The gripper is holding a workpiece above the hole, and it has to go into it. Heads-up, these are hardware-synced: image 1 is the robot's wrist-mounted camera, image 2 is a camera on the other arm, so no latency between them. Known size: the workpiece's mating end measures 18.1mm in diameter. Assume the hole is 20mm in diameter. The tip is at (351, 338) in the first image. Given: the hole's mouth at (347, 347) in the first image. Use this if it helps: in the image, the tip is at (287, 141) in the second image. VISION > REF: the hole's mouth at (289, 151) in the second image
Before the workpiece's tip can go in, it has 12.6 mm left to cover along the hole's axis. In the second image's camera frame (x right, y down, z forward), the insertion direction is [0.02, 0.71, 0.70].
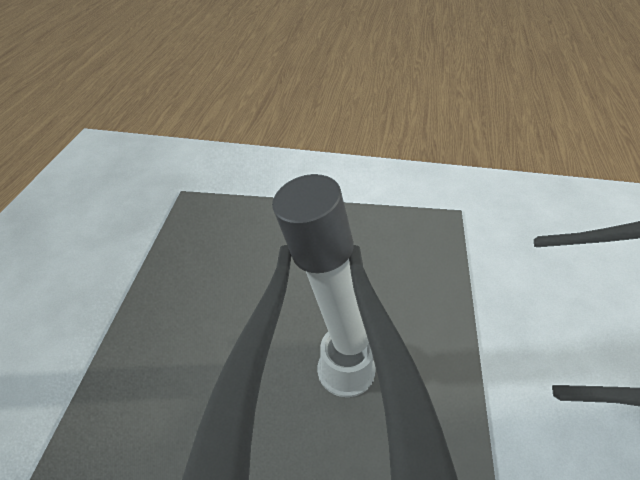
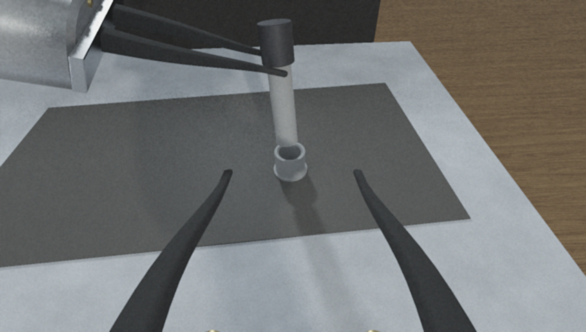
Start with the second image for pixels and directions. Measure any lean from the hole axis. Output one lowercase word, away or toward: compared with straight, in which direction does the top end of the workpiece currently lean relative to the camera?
away

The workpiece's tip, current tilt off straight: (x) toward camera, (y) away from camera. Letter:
x

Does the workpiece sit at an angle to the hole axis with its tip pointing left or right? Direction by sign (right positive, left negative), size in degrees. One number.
+3

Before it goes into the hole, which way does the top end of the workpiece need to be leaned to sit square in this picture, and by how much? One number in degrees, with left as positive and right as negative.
-3°

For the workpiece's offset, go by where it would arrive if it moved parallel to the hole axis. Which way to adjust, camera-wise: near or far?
Far.

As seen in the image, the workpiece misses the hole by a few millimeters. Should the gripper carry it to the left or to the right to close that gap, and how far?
To the right, 2 mm

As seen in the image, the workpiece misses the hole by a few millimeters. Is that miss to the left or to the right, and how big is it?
To the left, 2 mm
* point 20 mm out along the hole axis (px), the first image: (348, 325)
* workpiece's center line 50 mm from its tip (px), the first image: (330, 274)
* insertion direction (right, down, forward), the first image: [0.02, 0.70, 0.72]
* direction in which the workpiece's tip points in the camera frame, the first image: [0.21, 0.67, 0.72]
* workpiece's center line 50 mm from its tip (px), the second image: (280, 83)
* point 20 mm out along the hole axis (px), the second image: (289, 133)
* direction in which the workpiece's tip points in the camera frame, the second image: [0.08, 0.83, 0.56]
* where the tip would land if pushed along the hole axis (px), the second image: (287, 152)
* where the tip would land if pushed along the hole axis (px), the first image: (350, 351)
